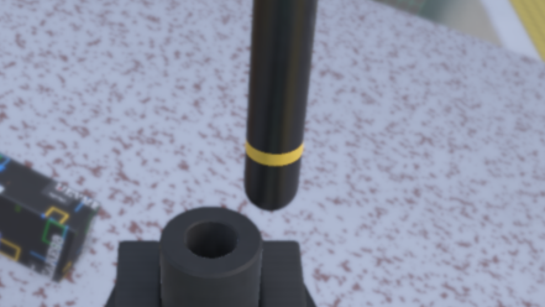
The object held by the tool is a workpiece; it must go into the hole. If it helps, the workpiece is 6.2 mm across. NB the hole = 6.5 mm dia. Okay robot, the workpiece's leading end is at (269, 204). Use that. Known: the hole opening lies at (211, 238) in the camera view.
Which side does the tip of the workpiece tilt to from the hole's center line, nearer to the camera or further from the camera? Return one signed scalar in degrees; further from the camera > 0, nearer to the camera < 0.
-1
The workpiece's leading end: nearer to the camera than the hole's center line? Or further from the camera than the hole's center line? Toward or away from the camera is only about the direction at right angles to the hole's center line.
Nearer
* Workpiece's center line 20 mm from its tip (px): (281, 49)
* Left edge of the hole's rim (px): (184, 237)
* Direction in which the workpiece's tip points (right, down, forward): [0.01, 0.70, 0.71]
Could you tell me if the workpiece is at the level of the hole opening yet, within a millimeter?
No
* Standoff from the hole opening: 7.8 mm
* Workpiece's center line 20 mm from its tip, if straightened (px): (281, 51)
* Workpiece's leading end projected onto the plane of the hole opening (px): (265, 253)
